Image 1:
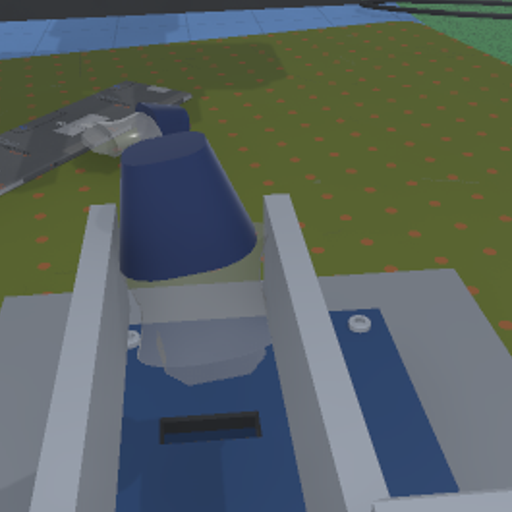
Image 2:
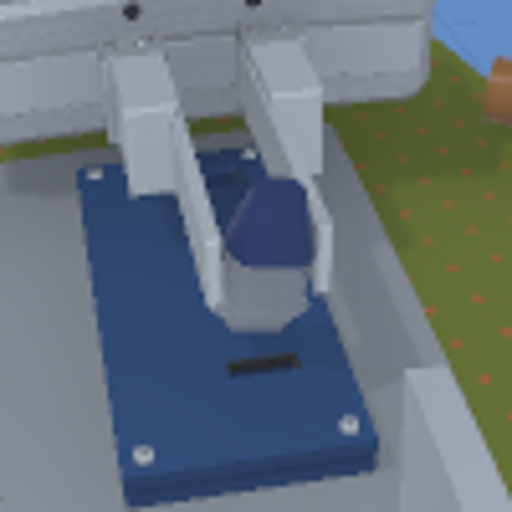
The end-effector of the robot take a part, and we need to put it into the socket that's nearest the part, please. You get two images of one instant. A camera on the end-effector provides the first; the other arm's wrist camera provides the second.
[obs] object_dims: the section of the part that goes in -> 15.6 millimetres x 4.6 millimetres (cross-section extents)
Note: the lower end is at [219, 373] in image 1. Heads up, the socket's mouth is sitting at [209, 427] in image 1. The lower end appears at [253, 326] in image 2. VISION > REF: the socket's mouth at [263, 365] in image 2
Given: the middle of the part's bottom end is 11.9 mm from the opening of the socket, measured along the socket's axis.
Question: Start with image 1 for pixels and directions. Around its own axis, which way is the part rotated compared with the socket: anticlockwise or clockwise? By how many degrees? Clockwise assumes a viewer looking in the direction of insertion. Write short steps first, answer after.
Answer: Across its lower end, its midline runs from [188, 379] to [250, 367]
Matched to the socket, that would run from [188, 379] to [250, 367]
So it's rolled about 0°
Answer: 0°
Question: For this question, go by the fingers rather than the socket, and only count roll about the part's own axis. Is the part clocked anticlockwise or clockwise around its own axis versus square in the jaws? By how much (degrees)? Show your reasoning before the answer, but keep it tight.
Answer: Across its lower end, its midline runs from [188, 379] to [250, 367]
Square in the fingers, that would run from [188, 379] to [250, 367]
So it's rolled about 0°
Answer: 0°
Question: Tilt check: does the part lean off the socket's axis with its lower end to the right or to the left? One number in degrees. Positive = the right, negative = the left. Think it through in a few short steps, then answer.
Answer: Lower end at [219, 373]
30 mm back along its center line: [177, 203]
If it were straight, that would be at [212, 204]
The difference has a component of 34.9 px to the left
At about 7.49 px/mm, that's 34.9 / 7.49 = 4.7 mm
Its back end leans asin(4.7 / 30) = 9° that way, so its lower end points to the right
Answer: +9
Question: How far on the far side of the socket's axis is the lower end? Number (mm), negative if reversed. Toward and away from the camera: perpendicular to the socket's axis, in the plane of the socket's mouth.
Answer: 0.0
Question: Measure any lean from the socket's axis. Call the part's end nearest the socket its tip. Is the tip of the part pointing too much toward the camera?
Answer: Yes
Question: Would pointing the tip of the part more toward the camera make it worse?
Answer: Yes
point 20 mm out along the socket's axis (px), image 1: [204, 334]
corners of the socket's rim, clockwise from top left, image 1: [162, 420], [255, 413], [258, 434], [162, 441]
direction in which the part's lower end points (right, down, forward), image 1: [0.18, 0.83, 0.53]
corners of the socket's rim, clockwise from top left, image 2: [228, 363], [294, 353], [298, 367], [231, 376]
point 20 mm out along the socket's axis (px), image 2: [262, 297]
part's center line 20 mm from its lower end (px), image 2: [267, 257]
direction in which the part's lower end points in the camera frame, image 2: [-0.15, 0.62, 0.77]
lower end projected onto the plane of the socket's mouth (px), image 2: [254, 366]
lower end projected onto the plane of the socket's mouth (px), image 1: [221, 426]
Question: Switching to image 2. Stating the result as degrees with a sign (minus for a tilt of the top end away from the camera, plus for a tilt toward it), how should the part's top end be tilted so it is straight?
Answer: -2°
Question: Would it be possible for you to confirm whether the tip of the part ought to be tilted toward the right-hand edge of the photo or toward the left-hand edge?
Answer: It ought to be tilted toward the right-hand edge.
